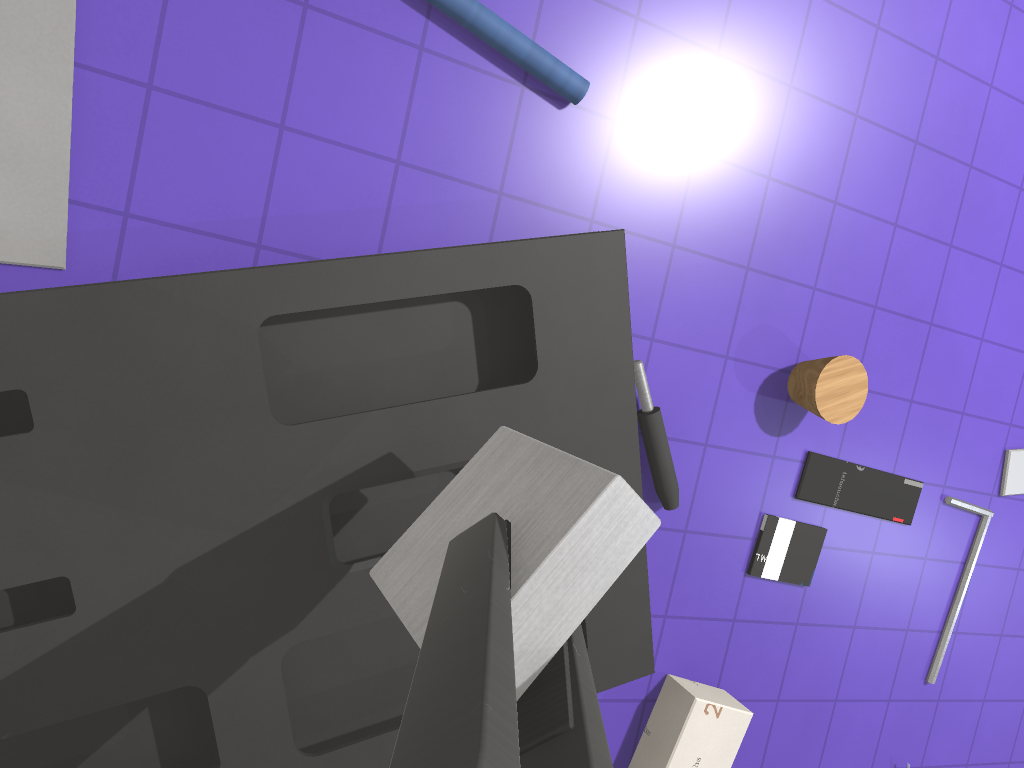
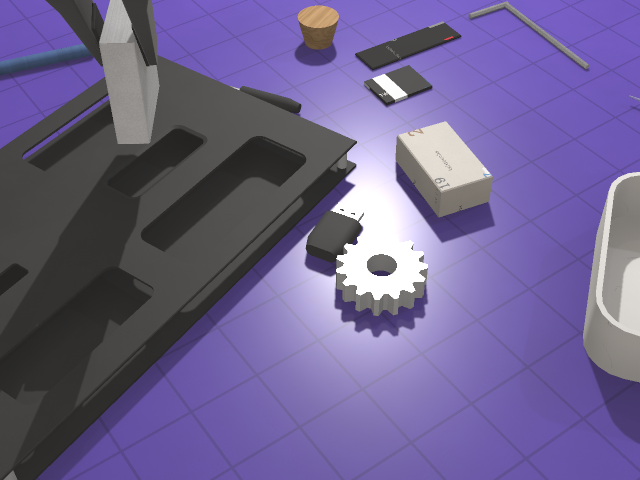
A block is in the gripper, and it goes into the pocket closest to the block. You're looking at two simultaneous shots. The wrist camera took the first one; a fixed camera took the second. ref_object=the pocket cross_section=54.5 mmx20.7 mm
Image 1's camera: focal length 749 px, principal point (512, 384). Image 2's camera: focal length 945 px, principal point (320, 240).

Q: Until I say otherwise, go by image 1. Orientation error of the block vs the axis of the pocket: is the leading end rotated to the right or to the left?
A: Left
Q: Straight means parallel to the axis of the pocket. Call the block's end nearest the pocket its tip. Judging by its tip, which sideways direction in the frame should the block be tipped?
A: Right
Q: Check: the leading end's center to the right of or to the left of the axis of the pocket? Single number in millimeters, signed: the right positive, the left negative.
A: 0
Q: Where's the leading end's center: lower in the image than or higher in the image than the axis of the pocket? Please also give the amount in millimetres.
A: 7 mm higher
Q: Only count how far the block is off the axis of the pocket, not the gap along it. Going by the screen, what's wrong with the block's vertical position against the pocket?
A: It's high
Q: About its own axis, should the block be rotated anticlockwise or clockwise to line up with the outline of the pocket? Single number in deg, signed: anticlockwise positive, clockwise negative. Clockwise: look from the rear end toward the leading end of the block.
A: -37
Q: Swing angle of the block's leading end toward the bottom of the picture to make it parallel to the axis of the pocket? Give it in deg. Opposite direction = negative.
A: -1
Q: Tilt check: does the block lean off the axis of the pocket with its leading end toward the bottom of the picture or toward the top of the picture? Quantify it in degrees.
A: 1° down
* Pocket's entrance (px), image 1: (428, 510)
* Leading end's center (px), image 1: (457, 515)
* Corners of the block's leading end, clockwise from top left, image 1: (502, 423), (539, 462), (410, 609), (367, 573)
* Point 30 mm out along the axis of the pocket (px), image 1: (463, 546)
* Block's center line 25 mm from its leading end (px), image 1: (496, 547)
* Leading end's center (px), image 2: (139, 113)
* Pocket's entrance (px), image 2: (156, 160)
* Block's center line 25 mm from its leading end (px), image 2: (132, 70)
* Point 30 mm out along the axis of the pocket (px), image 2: (148, 113)
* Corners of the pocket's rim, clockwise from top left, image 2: (103, 182), (176, 125), (206, 139), (134, 198)
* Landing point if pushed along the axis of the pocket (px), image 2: (146, 154)
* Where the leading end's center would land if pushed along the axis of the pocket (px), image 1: (427, 487)
